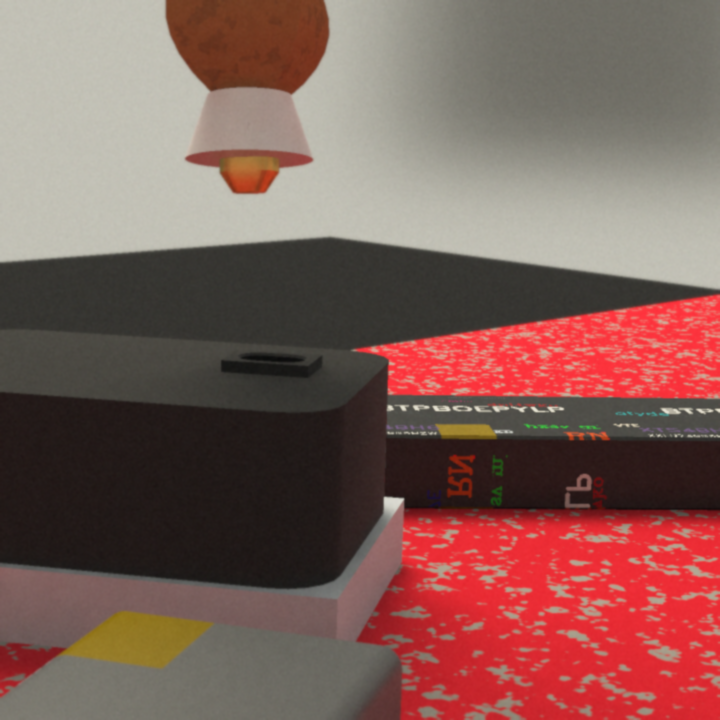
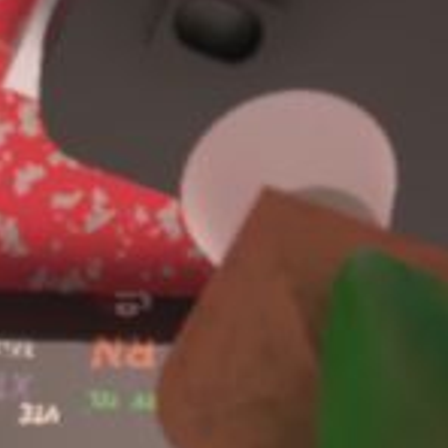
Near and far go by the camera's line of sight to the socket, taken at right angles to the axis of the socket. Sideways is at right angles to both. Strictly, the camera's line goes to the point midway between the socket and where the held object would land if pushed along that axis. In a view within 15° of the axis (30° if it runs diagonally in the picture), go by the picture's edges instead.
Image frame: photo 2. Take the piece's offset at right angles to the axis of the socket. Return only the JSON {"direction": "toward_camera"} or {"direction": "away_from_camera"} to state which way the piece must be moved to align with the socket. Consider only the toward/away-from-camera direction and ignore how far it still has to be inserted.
{"direction": "toward_camera"}

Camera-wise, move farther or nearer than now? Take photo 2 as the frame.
Nearer

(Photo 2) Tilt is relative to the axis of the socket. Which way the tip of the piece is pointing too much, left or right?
It points too much to the right.

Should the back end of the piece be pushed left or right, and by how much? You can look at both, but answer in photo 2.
Right, 6°

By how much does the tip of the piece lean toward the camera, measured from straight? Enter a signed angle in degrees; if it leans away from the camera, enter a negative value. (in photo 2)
10°

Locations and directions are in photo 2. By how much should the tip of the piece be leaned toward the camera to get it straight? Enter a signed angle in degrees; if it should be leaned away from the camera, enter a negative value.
-10°

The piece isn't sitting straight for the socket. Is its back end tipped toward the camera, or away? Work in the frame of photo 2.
Away
